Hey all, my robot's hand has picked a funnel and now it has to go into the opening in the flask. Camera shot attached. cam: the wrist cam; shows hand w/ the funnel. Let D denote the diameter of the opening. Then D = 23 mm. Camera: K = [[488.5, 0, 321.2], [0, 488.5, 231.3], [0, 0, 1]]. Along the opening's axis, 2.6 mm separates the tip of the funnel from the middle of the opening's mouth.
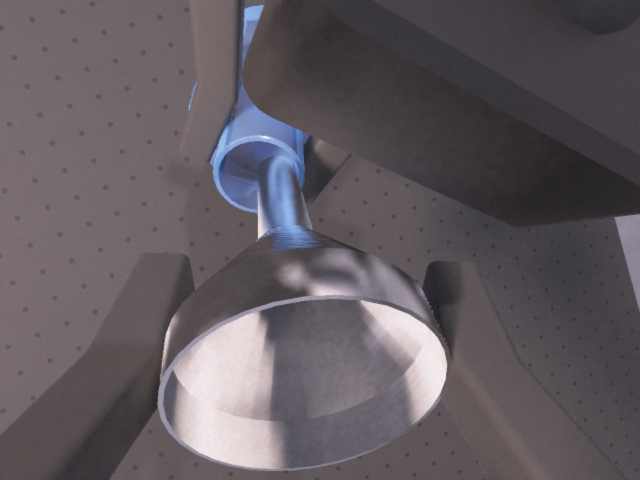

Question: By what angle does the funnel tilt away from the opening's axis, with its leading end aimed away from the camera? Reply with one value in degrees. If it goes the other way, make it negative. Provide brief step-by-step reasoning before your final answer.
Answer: Leading end at (276, 172)
50 mm back along its center line: (296, 304)
If it were straight, that would be at (272, 306)
The difference has a component of 2.6 px toward the camera
At about 3.48 px/mm, that's 2.6 / 3.48 = 0.7 mm
Its back end leans asin(0.7 / 50) = 1° that way, so its leading end points away from the camera
Answer: 1
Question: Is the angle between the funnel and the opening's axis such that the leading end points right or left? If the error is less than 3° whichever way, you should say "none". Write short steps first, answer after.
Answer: Leading end at (276, 172)
50 mm back along its center line: (296, 304)
If it were straight, that would be at (272, 306)
The difference has a component of 23.8 px right
At about 5.05 px/mm, that's 23.8 / 5.05 = 4.7 mm
Its back end leans asin(4.7 / 50) = 5° that way, so its leading end points left
Answer: Left
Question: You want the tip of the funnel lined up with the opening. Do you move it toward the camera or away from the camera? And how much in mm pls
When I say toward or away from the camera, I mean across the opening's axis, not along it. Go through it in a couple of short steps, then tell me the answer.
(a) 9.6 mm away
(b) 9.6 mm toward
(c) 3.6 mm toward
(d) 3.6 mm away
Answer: Leading end at (276, 172), opening at (259, 177)
Gap along the axis ≈ 2.6 mm
Pushed straight in, it lands at (276, 167)
Its miss has a component of 10.8 px toward the camera
Scale that way ≈ 3.02 px/mm
Offset = 10.8 / 3.02 = 3.6 mm
Answer: d
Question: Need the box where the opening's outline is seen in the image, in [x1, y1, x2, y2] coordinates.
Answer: [218, 141, 299, 209]
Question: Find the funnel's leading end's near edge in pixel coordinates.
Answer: (277, 155)
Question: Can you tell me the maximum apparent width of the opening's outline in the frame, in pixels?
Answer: 81 px
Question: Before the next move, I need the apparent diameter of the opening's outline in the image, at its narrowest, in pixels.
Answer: 68 px
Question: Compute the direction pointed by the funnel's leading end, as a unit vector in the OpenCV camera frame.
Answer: [-0.15, -0.62, 0.77]
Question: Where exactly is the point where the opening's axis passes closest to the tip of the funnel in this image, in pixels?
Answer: (258, 182)
